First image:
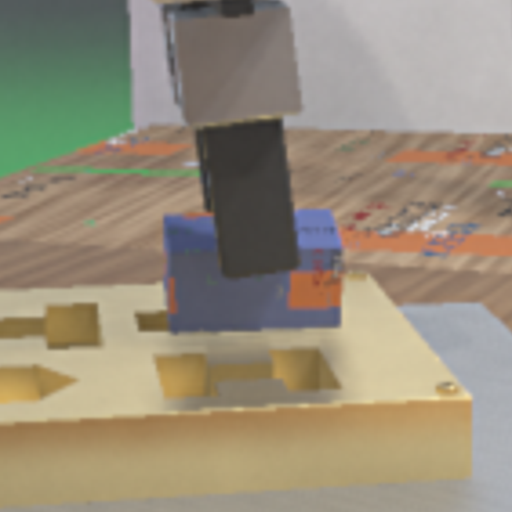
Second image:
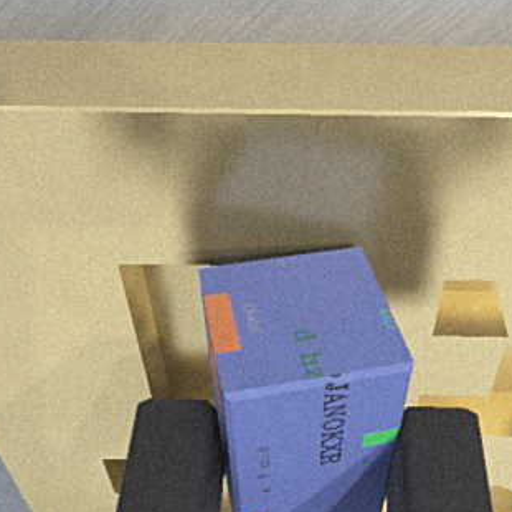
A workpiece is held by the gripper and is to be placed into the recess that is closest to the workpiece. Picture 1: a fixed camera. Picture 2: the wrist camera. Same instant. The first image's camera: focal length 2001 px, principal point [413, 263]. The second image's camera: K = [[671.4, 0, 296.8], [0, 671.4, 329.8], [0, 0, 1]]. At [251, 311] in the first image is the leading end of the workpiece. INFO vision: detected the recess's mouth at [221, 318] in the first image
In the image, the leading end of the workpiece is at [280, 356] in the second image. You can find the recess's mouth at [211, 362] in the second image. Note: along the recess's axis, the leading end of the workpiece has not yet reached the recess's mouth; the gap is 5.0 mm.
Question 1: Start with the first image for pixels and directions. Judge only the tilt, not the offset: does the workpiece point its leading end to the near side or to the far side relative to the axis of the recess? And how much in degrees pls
far side, 15°
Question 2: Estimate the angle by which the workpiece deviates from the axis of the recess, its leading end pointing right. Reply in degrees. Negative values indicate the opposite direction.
-1
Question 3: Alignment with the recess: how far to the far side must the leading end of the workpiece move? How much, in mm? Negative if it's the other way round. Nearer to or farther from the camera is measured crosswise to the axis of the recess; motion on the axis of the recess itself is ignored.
13.8
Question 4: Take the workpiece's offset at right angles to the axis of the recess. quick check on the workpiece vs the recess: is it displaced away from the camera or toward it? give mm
toward the camera, 13.8 mm
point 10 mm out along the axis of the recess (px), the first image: [221, 286]
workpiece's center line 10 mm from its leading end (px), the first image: [251, 282]
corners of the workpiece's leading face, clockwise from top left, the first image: [167, 296], [326, 289], [337, 327], [172, 334]
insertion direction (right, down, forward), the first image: [0.00, 0.98, 0.20]
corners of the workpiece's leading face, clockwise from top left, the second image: [203, 268], [354, 247], [337, 421], [223, 442]
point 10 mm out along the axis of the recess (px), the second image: [205, 400]
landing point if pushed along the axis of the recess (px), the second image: [281, 338]
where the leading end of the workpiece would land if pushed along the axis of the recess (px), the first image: [252, 327]
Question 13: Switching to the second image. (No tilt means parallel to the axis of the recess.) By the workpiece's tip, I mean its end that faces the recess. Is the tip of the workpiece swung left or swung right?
It's swung left.
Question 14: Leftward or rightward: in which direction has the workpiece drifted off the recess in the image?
Rightward
